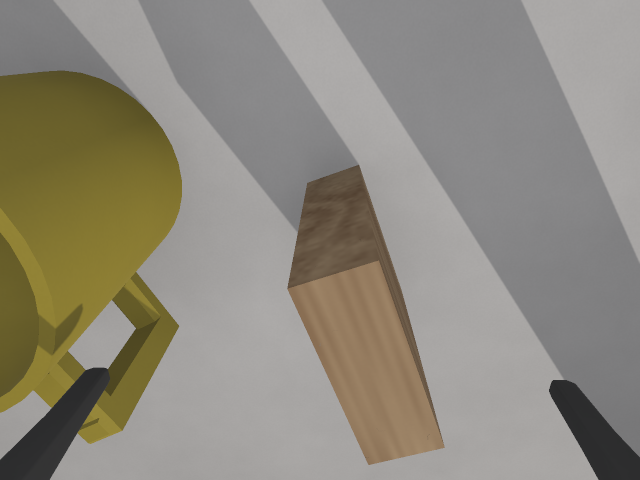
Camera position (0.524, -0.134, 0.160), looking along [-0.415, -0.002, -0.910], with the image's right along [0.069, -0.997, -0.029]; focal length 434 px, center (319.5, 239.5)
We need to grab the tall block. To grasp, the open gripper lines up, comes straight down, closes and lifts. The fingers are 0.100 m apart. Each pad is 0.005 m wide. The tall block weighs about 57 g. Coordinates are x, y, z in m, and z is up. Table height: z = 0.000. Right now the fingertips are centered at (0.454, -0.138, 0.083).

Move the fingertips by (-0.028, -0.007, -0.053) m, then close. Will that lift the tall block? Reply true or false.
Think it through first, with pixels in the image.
Open fingertips: (205, 334) and (480, 341)
Their height above the table: 0.031 m
Way in: clear.
The fingers overlap it by 0.048 m from their tips.
Width at the pads: 0.021 m
Once gripped, the pads press on it head-on.
Weight: about 57 g
Center of mass: (362, 290), 0.027 m horizontally from the middle of where it's gripped
The pads can hold that.
Answer: true

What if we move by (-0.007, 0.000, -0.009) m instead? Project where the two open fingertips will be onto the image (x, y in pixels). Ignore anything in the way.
(130, 370) and (527, 381)

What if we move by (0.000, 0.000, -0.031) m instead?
(159, 300) and (501, 308)
